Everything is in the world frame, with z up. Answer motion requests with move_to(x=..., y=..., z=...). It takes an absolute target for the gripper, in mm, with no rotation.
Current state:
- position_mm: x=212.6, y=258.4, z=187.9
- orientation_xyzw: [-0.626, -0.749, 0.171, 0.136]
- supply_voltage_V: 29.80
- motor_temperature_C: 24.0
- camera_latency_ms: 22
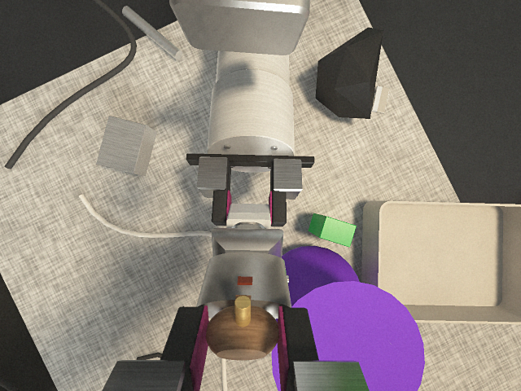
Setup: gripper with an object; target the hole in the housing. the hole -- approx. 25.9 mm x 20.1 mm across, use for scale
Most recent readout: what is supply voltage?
29.80 V

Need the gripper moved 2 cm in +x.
move_to(x=232.6, y=258.4, z=187.9)
